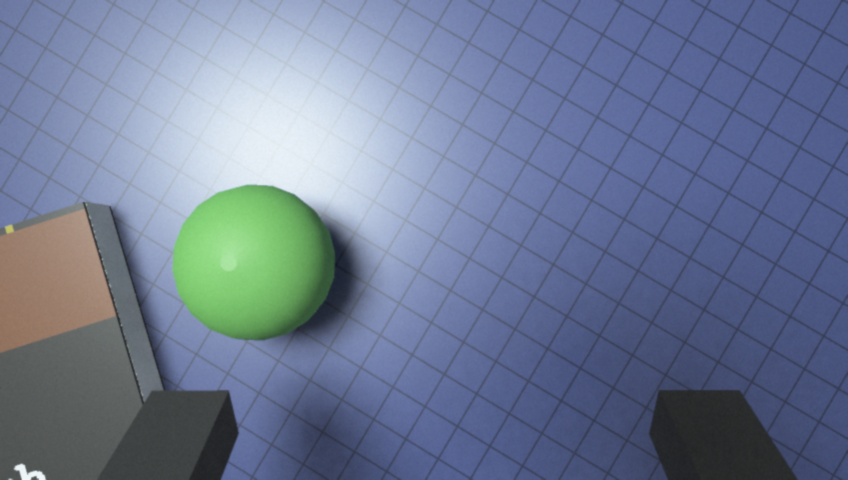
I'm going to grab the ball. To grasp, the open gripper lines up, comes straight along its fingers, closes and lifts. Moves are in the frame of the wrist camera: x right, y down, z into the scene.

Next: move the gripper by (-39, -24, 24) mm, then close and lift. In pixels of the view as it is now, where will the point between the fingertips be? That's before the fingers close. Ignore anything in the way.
(257, 261)

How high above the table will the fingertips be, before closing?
17 mm

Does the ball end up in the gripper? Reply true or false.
true

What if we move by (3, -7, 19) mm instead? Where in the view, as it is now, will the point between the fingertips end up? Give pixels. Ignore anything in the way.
(454, 343)
